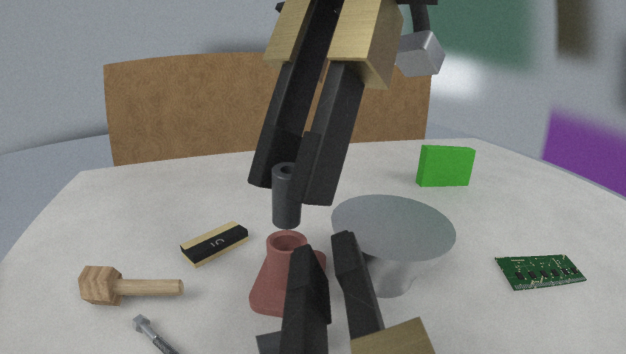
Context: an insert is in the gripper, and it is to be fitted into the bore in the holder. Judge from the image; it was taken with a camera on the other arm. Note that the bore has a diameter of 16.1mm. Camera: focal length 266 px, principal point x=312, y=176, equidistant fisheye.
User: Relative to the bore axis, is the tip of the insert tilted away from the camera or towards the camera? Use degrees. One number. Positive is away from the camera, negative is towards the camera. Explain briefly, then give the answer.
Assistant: If it were straight, the insert would be seen about 59° from end-on
It's seen about 48° from end-on
Its upper end leans 59 - 48 = 11° towards the camera, so its tip points away from the camera
=> +11

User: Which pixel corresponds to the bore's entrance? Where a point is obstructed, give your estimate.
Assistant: x=286, y=240

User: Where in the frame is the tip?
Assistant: x=286, y=219

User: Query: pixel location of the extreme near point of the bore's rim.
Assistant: x=286, y=249

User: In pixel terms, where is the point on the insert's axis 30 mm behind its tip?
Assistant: x=288, y=171

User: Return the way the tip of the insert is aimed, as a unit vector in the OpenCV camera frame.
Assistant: [-0.08, 0.84, 0.54]

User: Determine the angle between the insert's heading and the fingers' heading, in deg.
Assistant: 33°

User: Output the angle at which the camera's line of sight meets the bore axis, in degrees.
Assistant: 55°

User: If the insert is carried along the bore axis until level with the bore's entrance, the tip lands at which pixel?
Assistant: x=286, y=241

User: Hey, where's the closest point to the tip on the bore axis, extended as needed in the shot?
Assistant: x=286, y=219

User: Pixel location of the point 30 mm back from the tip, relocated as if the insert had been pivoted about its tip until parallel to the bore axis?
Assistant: x=286, y=166
